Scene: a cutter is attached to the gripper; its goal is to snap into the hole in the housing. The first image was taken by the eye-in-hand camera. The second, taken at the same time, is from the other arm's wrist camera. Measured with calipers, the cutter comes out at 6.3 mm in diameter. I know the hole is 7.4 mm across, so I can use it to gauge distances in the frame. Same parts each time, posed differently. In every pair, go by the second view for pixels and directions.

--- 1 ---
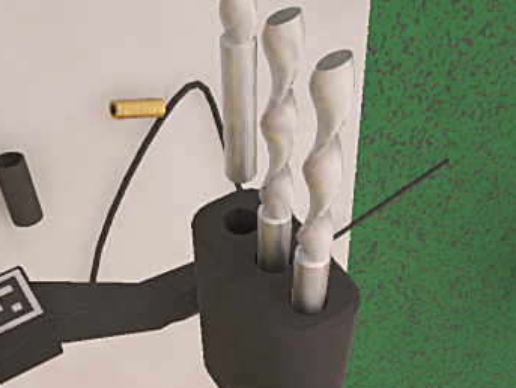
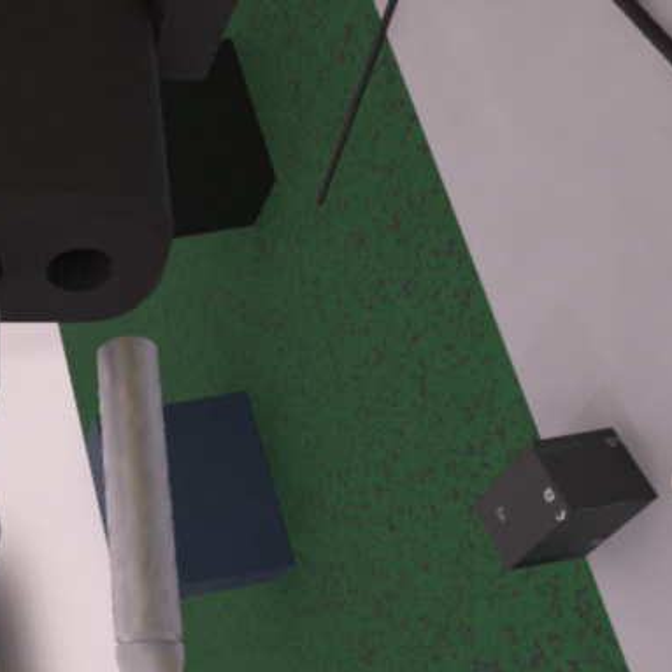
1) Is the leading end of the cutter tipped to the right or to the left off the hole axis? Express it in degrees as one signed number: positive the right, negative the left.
0
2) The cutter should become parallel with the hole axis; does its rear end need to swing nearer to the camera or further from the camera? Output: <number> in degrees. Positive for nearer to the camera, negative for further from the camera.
0
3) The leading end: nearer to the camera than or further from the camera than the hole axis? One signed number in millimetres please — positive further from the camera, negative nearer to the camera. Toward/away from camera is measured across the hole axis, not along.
+3.9

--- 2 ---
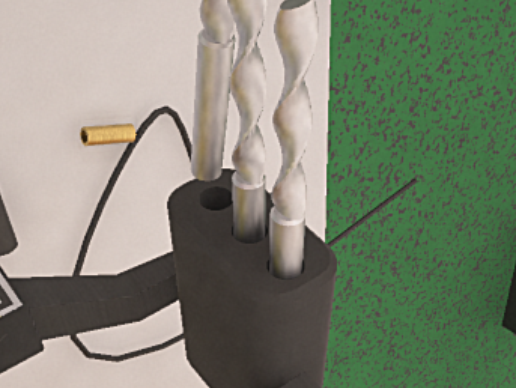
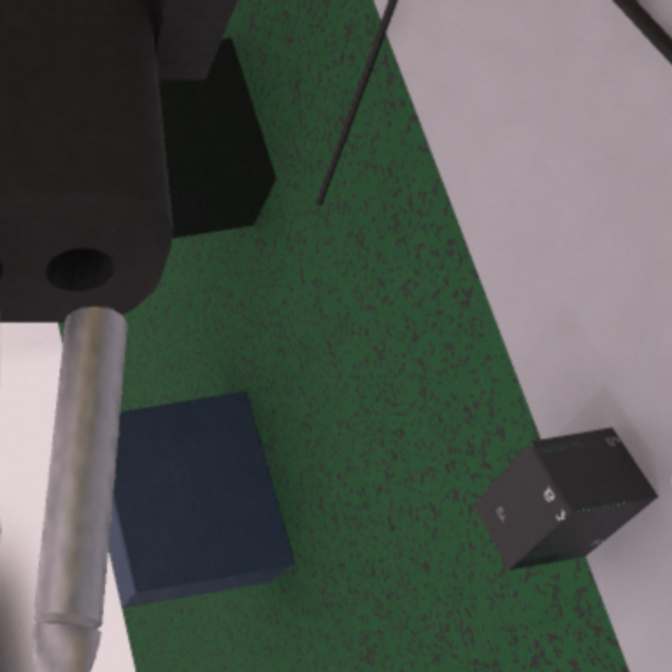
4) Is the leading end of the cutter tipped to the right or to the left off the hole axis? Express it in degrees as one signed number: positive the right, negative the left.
+8
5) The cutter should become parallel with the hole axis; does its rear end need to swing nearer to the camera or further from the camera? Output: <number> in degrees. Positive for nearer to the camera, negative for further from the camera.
+2
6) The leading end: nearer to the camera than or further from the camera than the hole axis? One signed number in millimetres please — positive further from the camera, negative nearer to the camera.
-1.0

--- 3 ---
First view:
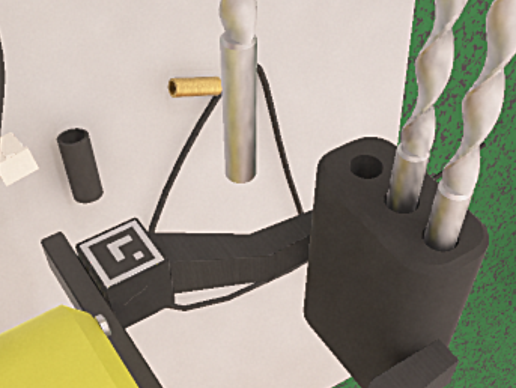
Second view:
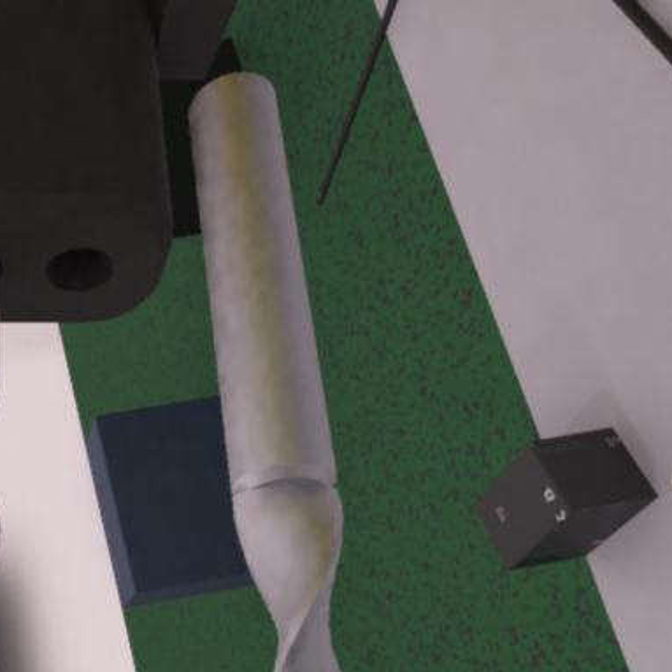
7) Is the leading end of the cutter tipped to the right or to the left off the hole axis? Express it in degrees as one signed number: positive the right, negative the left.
0
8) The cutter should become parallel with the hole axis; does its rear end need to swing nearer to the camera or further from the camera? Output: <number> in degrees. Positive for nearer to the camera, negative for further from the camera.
0
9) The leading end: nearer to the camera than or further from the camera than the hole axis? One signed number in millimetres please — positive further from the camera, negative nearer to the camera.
-23.9

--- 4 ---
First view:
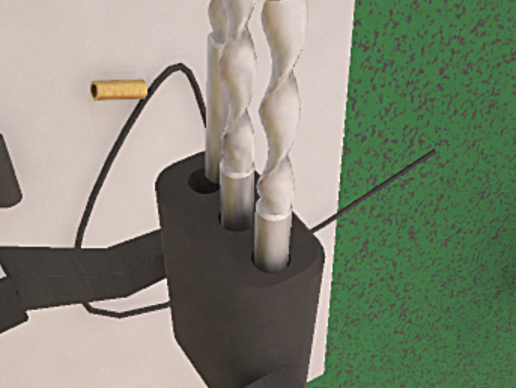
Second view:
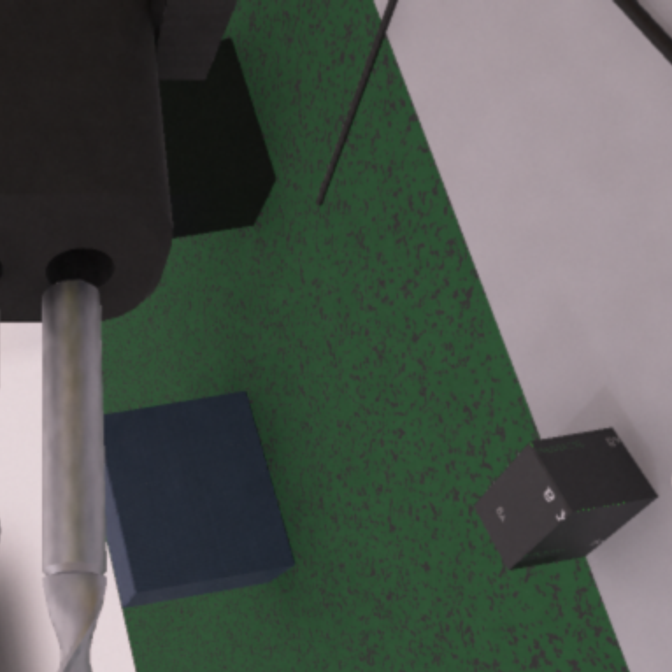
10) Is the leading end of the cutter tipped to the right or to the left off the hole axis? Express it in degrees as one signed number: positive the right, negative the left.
+2
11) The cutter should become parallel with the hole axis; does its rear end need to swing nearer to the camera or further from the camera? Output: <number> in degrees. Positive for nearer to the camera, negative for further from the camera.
+2
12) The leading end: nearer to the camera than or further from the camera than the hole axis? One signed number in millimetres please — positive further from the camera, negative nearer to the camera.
+2.9

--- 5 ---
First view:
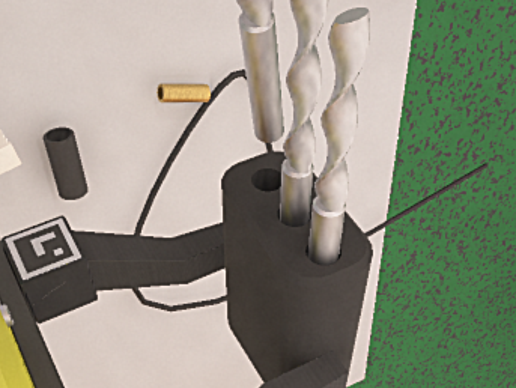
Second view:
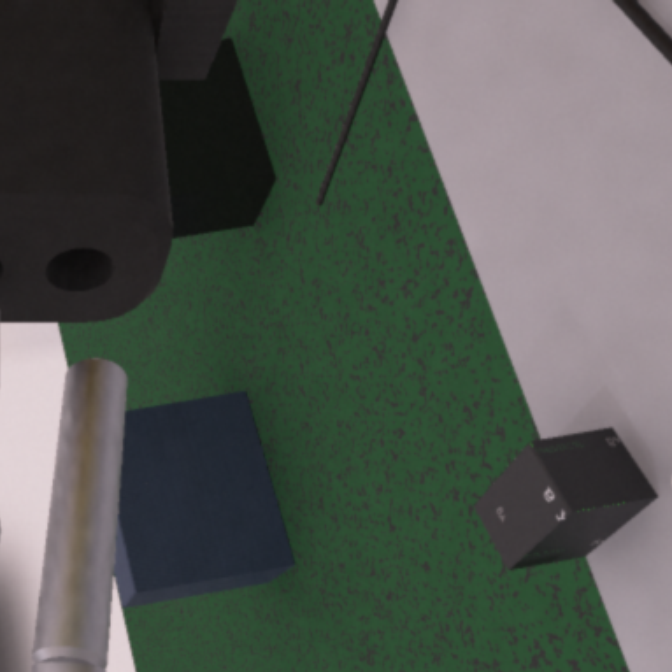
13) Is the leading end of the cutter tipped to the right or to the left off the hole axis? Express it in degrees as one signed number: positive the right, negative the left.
+7
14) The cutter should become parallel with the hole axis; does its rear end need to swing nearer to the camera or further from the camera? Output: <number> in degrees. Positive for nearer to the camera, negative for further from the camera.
-11
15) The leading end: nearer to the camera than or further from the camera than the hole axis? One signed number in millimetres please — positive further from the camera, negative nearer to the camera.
+1.1

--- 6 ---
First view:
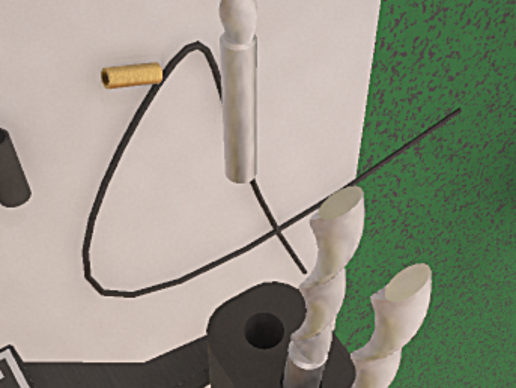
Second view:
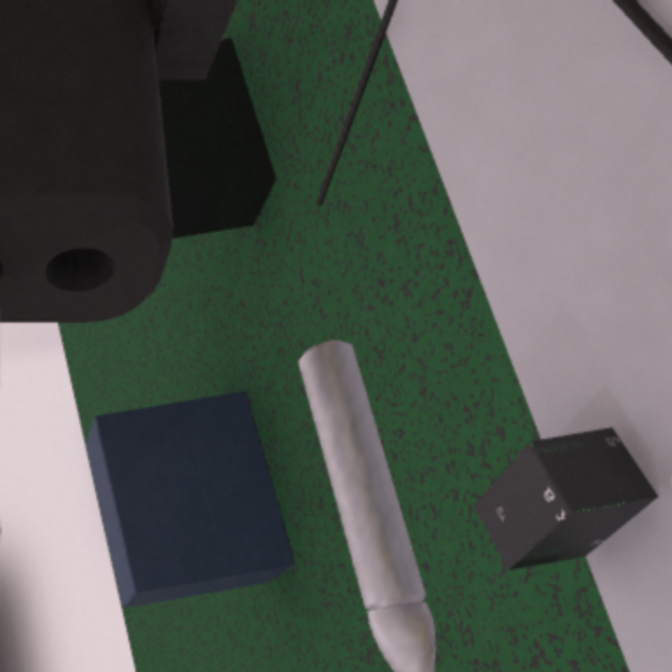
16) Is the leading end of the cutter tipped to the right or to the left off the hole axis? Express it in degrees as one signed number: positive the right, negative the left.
-6
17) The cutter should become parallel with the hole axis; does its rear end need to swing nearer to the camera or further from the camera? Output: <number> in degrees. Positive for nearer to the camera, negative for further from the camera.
+5
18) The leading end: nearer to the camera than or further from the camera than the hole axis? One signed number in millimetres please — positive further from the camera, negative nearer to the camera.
+24.0
